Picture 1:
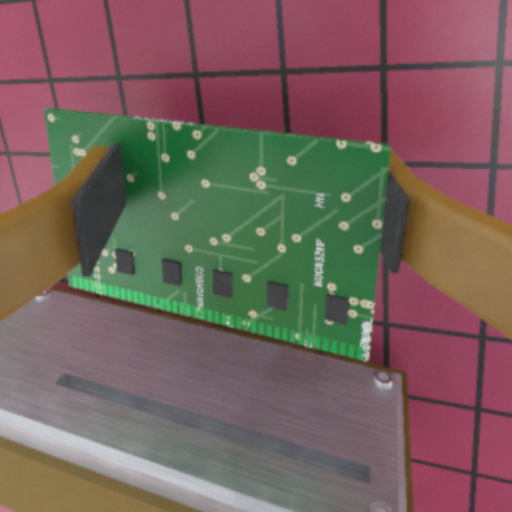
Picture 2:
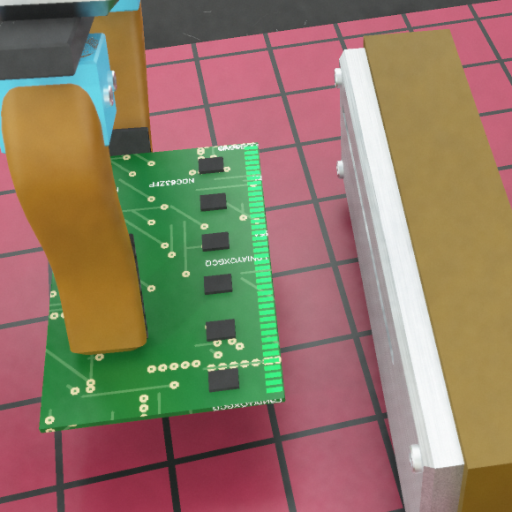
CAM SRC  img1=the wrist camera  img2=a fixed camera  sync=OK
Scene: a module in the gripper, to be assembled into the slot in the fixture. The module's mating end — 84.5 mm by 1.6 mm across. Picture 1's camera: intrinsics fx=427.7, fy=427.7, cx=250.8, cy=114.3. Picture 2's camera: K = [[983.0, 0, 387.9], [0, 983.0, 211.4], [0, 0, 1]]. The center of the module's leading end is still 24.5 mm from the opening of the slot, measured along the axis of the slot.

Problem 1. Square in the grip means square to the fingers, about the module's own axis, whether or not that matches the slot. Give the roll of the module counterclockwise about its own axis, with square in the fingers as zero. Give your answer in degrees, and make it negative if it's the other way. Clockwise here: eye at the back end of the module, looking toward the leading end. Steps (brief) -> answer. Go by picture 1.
Across its leading end, its midline runs from (76, 286) to (359, 357)
Square in the fingers, that would run from (49, 320) to (354, 316)
So it's rolled about 19° clockwise
So: -19
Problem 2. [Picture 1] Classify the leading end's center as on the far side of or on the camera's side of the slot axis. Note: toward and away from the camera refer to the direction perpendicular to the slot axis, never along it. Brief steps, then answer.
Picture 1: leading end at (203, 318), slot at (197, 421)
Picture 2: leading end at (270, 257), slot at (364, 218)
Let g be the gap along the axis, d the offset away from picture 1's camera, and s the offset to the right in picture 1
s ≈ 2.4 mm
In picture 1 it looks 22.0 mm out along the axis: 0.61 g + 0.79 d - 0.01 s = 22.0
In picture 2 it looks 25.0 mm out along the axis: 0.99 g + 0.04 d + 0.09 s = 25.0
Solving: g = 24.7 mm, d = 8.8 mm
So: Far side
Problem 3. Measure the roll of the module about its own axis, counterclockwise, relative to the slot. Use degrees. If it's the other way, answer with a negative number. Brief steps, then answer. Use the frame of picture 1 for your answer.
Across its leading end, its midline runs from (76, 286) to (359, 357)
Matched to the slot, that would run from (74, 287) to (359, 355)
So it's rolled about 1° clockwise
So: -1
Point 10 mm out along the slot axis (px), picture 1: (196, 391)
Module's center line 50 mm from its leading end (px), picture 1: (197, 140)
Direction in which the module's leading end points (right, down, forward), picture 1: [0.00, 0.96, 0.29]
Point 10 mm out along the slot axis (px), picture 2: (325, 223)
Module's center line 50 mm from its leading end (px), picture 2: (68, 279)
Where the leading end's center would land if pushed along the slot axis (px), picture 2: (365, 247)
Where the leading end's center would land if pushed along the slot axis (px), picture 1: (205, 389)
